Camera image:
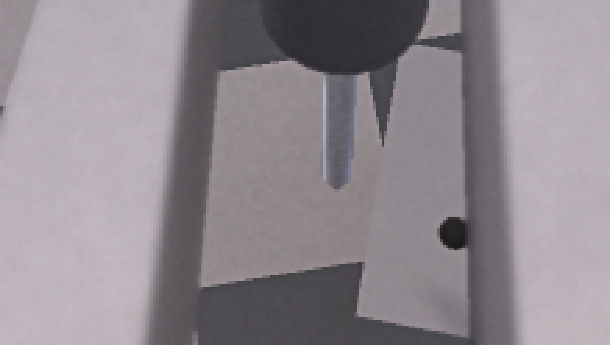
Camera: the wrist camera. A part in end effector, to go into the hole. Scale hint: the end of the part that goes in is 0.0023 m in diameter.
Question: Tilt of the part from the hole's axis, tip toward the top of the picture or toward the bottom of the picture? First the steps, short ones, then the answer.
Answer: Tip at (336, 188)
20 mm back along its center line: (340, 83)
If it were straight, that would be at (340, 122)
The difference has a component of 39.5 px toward the top of the picture
At about 14.61 px/mm, that's 39.5 / 14.61 = 2.7 mm
Its top leans asin(2.7 / 20) = 8° that way, so its tip points toward the bottom of the picture
Final answer: down
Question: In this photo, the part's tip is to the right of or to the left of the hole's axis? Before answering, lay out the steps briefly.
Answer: Tip at (336, 188), hole at (455, 233)
Gap along the axis ≈ 6.5 mm
Pushed straight in, it lands at (335, 206)
Its miss has a component of 118.6 px to the left
Scale that way ≈ 12.8 px/mm
Offset = 118.6 / 12.8 = 9.3 mm
Final answer: left
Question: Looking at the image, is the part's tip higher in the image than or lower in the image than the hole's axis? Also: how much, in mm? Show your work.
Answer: Tip at (336, 188), hole at (455, 233)
Gap along the axis ≈ 6.5 mm
Pushed straight in, it lands at (335, 206)
Its miss has a component of 27.5 px toward the top of the picture
Scale that way ≈ 12.87 px/mm
Offset = 27.5 / 12.87 = 2.1 mm
Final answer: 2.1 mm higher
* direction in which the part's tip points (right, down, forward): [0.03, 0.54, 0.84]
